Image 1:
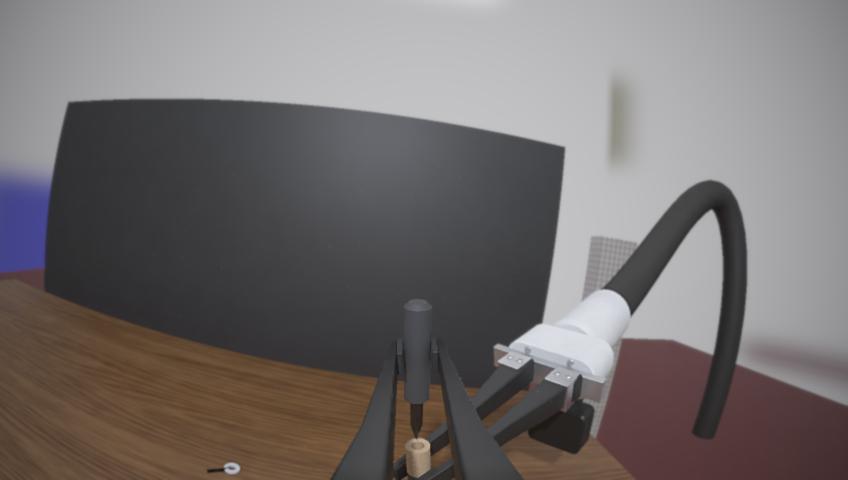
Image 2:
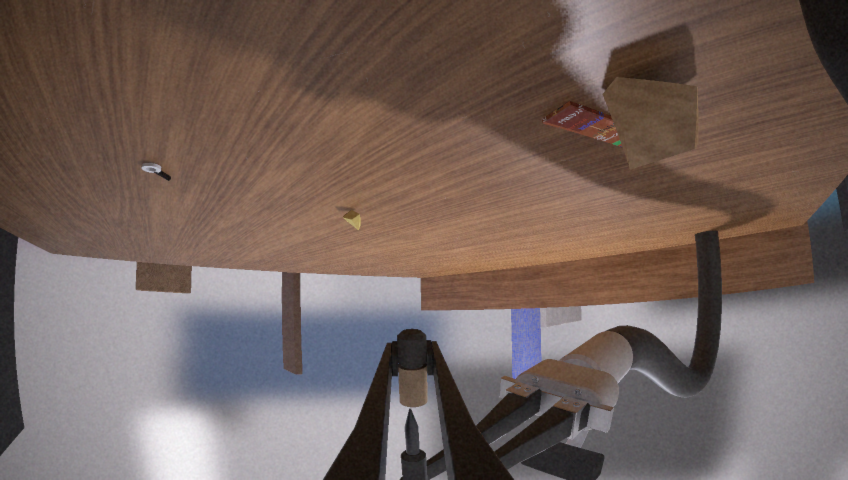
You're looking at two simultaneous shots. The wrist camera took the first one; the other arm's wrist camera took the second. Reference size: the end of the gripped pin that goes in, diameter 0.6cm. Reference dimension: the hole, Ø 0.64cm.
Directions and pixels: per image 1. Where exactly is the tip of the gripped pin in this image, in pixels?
[416, 438]
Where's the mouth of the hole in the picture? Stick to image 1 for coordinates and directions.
[417, 445]
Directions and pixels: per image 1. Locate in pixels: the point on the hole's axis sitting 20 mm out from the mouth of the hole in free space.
[416, 412]
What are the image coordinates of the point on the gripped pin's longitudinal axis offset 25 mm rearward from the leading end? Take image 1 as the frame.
[416, 395]
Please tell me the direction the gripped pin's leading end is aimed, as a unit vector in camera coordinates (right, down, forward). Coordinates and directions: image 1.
[-0.02, 0.99, 0.15]
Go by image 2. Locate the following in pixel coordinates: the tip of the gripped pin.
[410, 408]
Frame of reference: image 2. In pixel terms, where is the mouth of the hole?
[413, 400]
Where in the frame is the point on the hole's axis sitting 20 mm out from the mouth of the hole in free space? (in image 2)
[414, 439]
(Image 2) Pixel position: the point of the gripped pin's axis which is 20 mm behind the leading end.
[412, 447]
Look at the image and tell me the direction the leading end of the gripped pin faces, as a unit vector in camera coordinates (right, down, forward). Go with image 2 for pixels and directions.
[-0.04, -1.00, -0.03]
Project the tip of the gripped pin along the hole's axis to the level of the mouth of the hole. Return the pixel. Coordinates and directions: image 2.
[409, 401]
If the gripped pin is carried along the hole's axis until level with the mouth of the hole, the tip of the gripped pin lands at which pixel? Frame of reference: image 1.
[416, 443]
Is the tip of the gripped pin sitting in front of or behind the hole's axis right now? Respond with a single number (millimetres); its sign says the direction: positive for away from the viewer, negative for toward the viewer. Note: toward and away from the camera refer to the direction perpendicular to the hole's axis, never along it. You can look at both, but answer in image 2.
0
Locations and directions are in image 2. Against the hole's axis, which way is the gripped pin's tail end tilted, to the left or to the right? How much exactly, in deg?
1° right
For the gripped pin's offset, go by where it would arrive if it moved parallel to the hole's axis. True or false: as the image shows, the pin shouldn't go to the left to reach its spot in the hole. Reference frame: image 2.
True
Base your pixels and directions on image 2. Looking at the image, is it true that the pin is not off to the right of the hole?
Yes
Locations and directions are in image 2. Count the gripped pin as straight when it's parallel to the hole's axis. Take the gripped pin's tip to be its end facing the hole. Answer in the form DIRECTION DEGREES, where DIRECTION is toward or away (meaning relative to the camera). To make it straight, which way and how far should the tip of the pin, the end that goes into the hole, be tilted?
toward 2
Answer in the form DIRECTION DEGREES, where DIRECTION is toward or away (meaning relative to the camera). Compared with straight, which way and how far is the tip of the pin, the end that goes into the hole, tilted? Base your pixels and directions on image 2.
away 2
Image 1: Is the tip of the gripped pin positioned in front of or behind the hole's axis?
Behind
